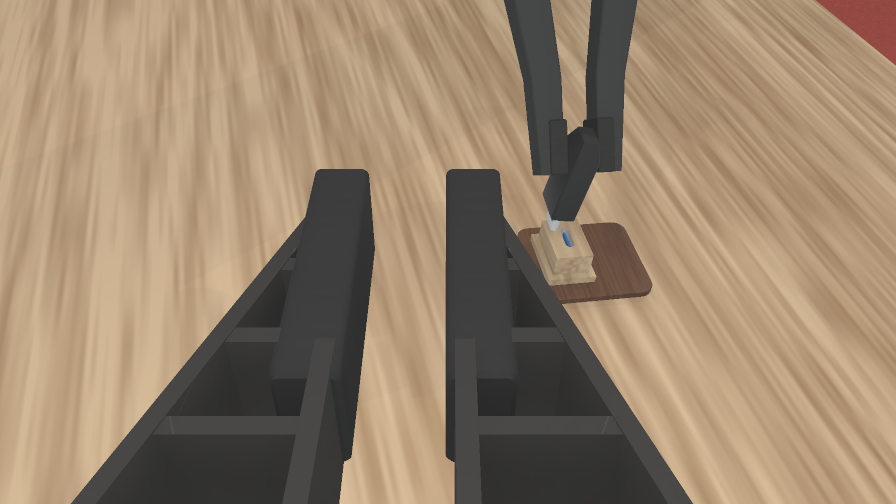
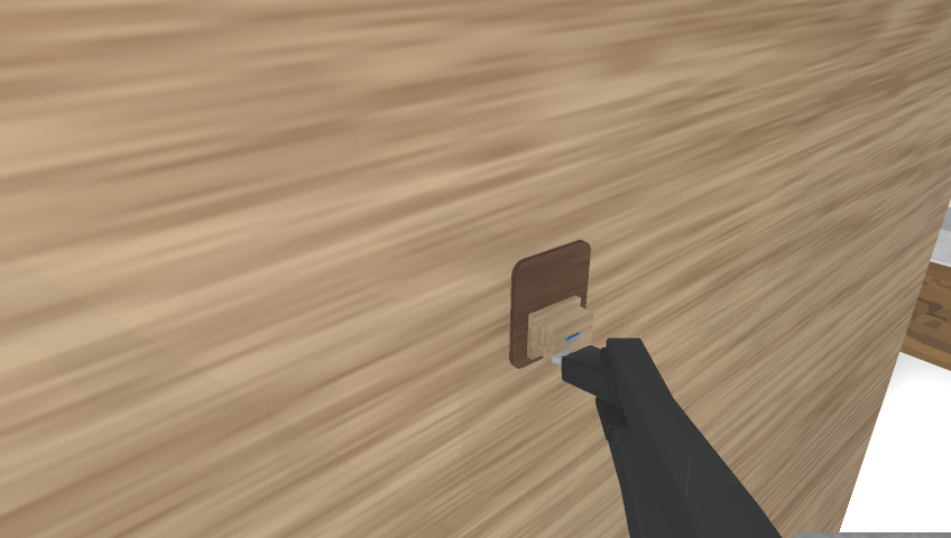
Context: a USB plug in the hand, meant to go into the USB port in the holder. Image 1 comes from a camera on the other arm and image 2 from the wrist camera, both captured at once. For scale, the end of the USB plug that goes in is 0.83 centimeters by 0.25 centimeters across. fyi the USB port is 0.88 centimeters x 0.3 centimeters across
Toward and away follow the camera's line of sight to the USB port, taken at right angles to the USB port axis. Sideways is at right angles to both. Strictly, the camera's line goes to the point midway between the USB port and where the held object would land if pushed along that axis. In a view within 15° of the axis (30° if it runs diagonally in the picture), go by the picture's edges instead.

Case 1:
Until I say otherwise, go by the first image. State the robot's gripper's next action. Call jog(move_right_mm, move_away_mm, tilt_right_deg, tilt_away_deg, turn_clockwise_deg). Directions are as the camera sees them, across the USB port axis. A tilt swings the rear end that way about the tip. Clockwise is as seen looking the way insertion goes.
jog(6.4, -4.6, -8, -3, -2)

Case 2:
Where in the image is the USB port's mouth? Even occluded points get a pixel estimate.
(567, 237)

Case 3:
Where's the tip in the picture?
(551, 223)

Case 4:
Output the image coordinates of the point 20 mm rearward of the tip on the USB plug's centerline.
(570, 177)

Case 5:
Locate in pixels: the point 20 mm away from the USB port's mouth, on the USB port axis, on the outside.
(578, 191)

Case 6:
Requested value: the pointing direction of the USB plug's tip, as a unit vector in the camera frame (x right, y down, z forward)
[-0.22, 0.71, 0.67]

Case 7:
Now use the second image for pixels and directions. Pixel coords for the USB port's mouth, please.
(573, 338)

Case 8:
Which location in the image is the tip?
(559, 355)

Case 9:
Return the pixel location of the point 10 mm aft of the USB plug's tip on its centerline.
(582, 365)

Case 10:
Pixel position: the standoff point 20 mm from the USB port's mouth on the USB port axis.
(621, 365)

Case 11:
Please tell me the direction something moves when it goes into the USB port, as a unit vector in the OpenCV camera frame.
[-0.61, -0.32, 0.72]

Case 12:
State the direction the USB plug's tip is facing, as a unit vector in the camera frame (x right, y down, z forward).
[-0.62, -0.18, 0.77]

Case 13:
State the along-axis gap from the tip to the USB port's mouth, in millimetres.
0.6 mm

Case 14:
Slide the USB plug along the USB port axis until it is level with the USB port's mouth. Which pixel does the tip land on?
(558, 354)

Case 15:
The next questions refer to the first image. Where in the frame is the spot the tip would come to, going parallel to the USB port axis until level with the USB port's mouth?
(550, 224)

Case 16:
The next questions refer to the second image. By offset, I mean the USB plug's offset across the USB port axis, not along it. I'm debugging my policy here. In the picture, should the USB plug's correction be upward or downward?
Upward

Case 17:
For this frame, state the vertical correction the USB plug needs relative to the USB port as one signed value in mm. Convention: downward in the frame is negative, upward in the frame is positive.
+7.3 mm
